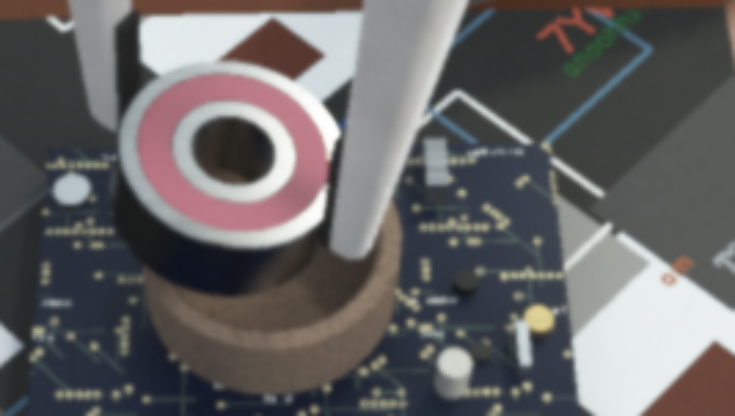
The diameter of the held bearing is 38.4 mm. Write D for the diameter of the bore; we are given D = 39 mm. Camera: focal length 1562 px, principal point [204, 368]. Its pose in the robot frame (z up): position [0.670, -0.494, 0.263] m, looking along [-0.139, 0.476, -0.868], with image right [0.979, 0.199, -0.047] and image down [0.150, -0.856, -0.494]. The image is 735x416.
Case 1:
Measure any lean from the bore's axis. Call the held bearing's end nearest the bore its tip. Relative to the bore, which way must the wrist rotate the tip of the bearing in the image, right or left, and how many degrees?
Right, 11 degrees

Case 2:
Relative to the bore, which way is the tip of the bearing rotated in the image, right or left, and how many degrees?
Left, 11 degrees

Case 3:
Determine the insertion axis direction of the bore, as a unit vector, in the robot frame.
[0.00, 0.00, -1.00]

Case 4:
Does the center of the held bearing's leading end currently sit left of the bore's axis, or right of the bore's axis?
Left

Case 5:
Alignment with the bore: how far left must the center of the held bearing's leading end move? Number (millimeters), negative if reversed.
-9

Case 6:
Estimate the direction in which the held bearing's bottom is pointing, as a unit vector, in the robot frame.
[-0.20, -0.03, -0.98]
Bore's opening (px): [270, 236]
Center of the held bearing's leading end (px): [218, 203]
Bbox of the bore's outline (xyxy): [163, 150, 377, 327]
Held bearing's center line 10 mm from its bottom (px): [228, 169]
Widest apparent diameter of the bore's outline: 215 px
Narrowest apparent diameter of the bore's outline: 177 px
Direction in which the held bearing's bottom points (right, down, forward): [-0.15, 0.48, 0.86]
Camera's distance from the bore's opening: 28.4 cm
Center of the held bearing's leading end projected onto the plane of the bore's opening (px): [221, 238]
